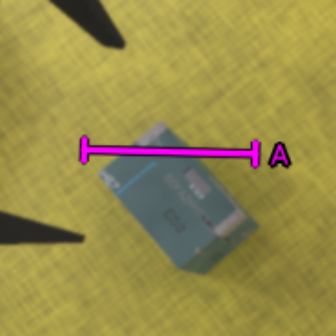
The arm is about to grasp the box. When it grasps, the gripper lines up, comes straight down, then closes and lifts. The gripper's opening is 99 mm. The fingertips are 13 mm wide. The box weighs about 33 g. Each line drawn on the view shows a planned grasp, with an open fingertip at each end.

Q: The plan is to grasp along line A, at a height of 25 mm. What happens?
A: It slips out as the fingers close.
